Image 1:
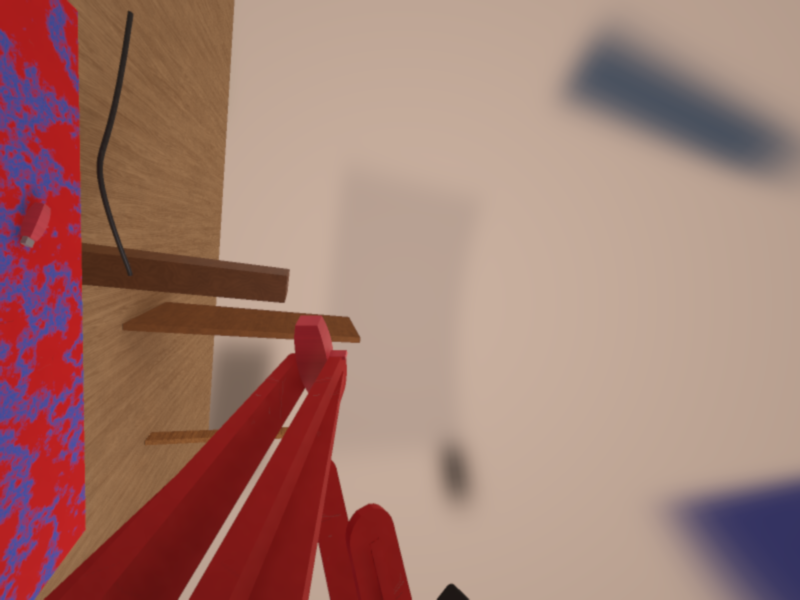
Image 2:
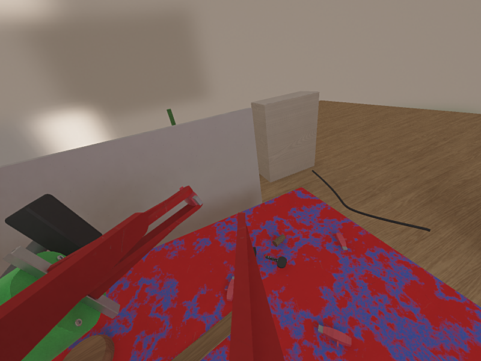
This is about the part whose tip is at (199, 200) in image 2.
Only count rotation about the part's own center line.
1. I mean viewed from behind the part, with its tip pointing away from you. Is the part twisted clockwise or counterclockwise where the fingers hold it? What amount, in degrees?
0°
